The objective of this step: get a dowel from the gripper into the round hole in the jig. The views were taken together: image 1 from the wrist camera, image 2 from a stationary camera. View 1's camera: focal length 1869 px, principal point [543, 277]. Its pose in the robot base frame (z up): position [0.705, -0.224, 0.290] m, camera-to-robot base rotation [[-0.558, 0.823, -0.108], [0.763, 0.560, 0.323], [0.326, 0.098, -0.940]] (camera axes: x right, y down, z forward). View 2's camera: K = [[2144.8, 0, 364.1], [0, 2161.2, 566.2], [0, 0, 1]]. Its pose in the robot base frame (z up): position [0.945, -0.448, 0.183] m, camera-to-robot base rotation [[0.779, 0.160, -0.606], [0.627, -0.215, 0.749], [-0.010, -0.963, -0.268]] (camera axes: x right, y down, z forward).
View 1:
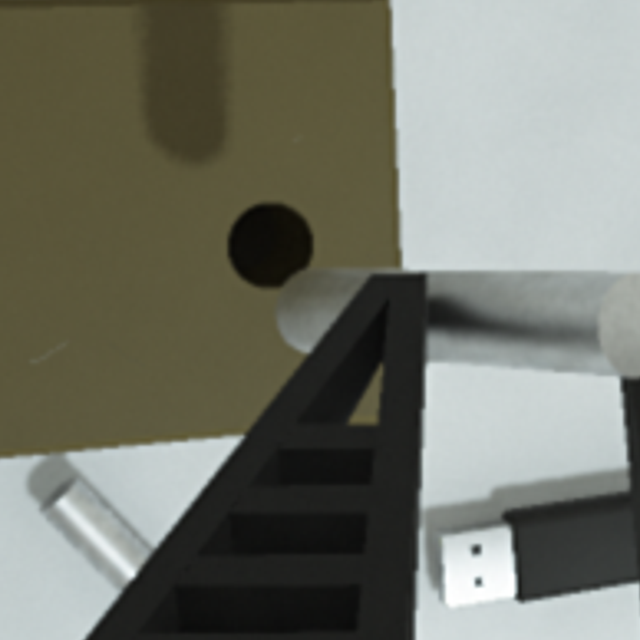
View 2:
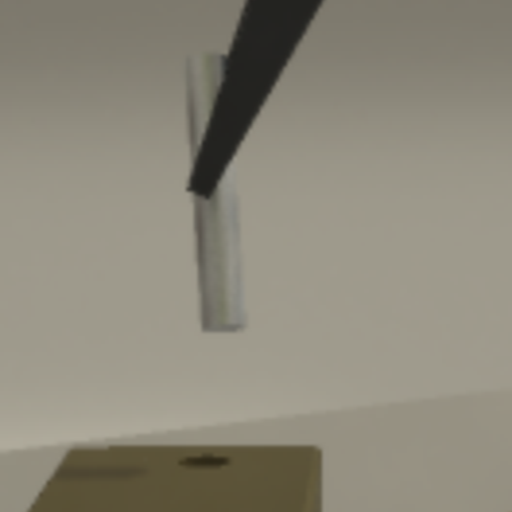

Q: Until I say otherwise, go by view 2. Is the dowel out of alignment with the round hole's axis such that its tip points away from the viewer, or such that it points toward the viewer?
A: Toward

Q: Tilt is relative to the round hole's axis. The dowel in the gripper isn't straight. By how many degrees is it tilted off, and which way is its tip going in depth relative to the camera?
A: 19°, tip toward the camera

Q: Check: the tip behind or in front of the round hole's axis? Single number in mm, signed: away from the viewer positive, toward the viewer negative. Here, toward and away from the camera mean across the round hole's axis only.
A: -1.1

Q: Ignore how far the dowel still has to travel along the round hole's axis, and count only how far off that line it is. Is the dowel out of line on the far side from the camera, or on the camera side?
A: On the camera side, 1.1 mm.

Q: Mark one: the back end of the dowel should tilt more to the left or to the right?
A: right

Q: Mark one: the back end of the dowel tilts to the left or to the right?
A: left

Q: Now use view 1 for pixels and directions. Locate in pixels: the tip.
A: [312, 310]

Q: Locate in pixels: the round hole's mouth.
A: [270, 245]

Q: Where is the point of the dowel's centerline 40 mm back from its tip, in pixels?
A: [589, 322]

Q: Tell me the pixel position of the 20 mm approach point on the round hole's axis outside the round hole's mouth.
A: [312, 263]

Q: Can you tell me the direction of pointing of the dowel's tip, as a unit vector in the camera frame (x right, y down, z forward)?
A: [-0.61, -0.01, 0.79]

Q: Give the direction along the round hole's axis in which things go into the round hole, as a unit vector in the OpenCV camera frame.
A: [-0.33, -0.10, 0.94]

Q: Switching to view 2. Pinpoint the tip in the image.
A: [223, 328]

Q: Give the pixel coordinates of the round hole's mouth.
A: [204, 461]

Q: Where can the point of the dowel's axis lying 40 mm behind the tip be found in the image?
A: [208, 93]

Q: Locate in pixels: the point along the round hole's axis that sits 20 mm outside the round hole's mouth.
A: [200, 345]

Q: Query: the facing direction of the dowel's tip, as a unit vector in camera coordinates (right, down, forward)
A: [0.07, 1.00, -0.05]

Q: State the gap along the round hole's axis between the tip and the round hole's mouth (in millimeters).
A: 22.9 mm

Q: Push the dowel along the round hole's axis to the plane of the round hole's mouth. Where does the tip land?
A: [227, 462]

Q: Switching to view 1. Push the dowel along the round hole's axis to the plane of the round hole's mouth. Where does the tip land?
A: [265, 285]

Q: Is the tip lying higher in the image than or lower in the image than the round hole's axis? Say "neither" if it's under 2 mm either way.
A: Lower
